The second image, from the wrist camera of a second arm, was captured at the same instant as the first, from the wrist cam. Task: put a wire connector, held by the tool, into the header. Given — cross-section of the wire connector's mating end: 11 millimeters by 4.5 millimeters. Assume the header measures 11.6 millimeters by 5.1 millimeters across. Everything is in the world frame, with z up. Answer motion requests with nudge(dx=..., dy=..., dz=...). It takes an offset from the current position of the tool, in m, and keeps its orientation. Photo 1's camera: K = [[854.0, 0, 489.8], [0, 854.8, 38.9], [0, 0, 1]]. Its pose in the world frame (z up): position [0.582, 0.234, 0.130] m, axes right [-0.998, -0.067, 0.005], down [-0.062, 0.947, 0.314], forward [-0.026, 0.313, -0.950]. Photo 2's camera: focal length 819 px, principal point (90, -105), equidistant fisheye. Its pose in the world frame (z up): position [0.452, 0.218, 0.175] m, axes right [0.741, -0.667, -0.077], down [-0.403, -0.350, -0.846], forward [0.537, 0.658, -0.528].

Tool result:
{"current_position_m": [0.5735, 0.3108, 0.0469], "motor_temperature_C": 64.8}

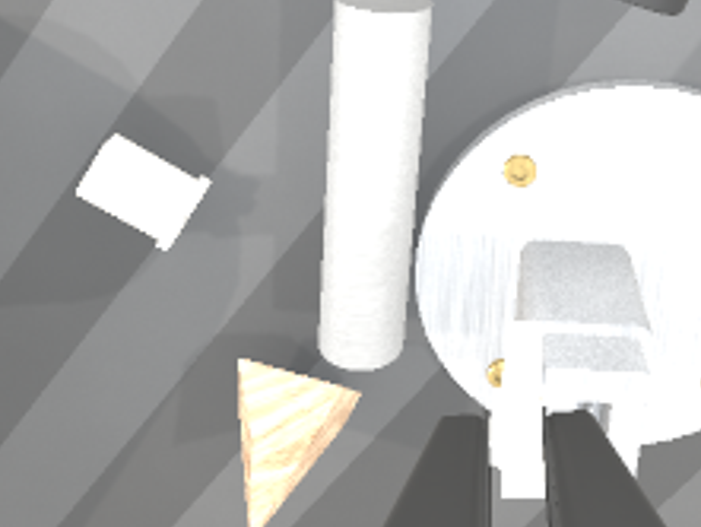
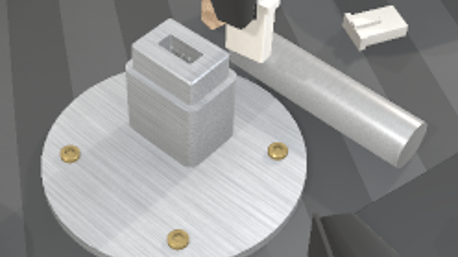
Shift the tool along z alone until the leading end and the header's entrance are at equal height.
nudge(dx=0.0000, dy=0.0000, dz=-0.0004)

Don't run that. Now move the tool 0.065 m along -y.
nudge(dx=0.0000, dy=-0.0650, dz=0.0000)
